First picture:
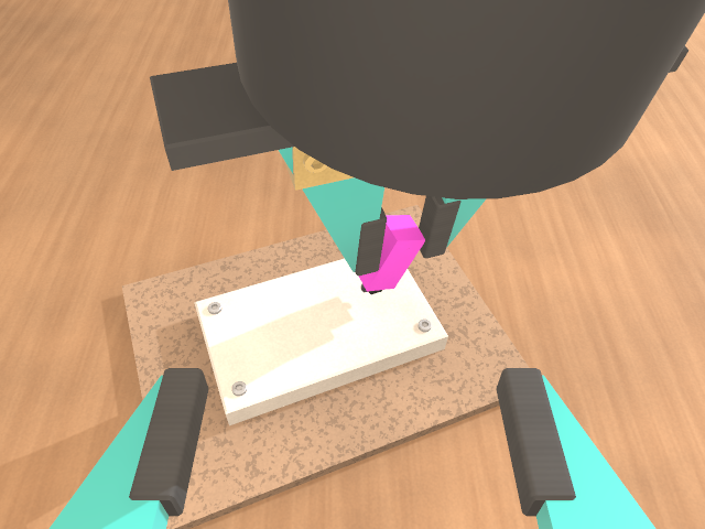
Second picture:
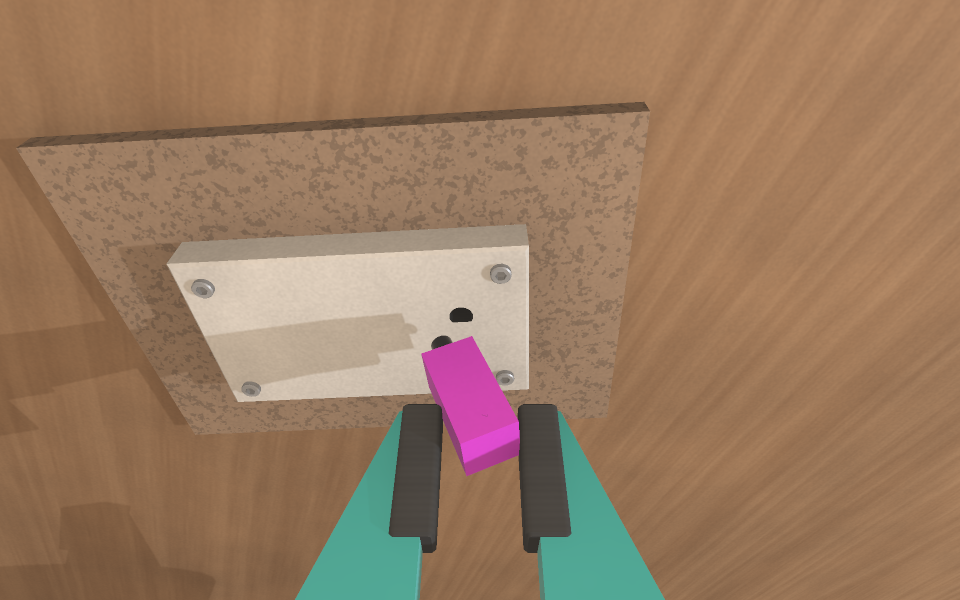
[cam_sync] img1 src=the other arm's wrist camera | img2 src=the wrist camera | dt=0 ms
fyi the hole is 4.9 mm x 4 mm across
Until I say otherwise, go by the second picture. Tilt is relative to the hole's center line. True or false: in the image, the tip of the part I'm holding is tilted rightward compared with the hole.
False
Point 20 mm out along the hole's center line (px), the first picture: (378, 248)
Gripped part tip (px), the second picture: (440, 343)
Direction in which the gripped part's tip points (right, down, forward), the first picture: [-0.37, 0.67, 0.64]
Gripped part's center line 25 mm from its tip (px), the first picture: (400, 232)
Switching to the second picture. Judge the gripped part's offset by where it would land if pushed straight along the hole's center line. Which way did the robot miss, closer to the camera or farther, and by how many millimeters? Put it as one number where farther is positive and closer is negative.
+3 mm
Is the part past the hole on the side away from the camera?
Yes
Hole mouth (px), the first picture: (374, 289)
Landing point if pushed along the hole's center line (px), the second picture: (442, 326)
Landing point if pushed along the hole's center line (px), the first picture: (365, 298)
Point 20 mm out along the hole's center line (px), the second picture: (459, 390)
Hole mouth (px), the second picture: (461, 316)
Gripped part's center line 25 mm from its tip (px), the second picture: (487, 440)
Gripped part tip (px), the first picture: (366, 289)
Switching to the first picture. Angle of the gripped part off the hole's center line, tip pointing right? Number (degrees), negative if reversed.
-19.6
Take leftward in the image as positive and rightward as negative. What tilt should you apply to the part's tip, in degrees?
-19.6°
